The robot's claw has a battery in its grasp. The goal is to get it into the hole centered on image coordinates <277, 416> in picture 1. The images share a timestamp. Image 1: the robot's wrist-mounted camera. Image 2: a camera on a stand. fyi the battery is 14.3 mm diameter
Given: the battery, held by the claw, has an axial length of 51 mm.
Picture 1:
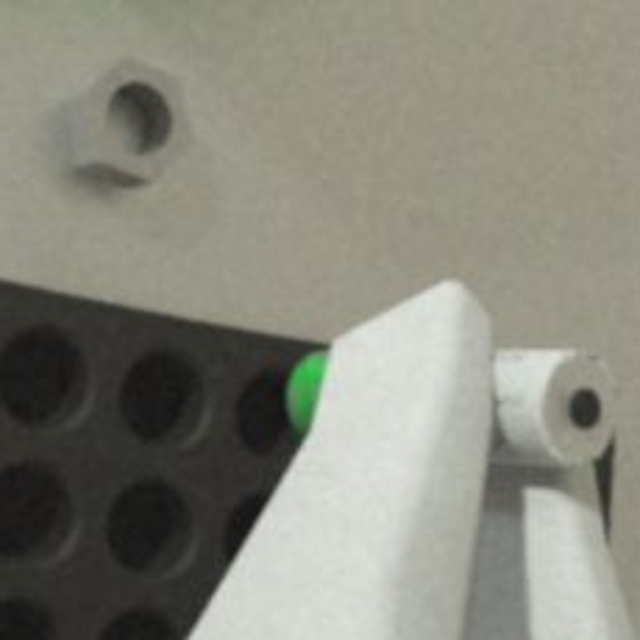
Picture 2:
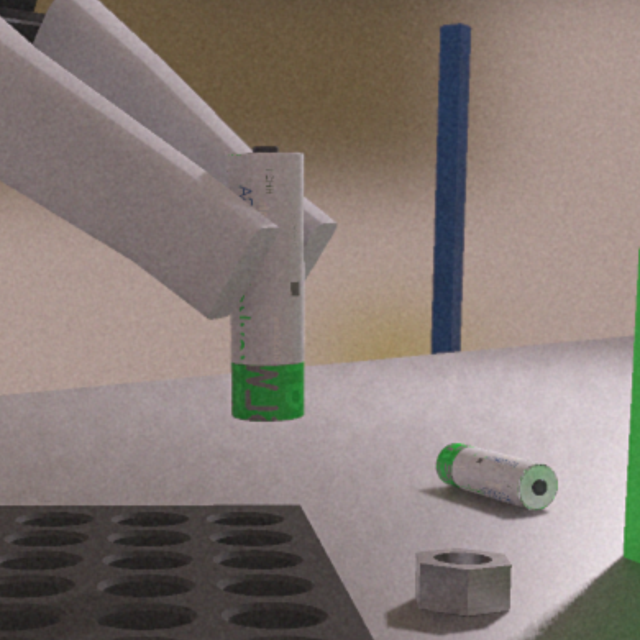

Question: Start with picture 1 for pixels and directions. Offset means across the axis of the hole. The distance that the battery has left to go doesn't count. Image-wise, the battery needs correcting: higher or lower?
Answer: Lower
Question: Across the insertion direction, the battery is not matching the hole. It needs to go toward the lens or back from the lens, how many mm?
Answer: Back from the lens, 9 mm.
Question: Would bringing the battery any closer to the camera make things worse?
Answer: Yes
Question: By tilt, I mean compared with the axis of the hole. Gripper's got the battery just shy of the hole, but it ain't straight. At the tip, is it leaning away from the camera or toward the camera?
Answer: Toward
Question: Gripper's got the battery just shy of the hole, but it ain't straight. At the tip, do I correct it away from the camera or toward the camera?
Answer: Away
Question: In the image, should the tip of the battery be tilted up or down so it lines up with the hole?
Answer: down
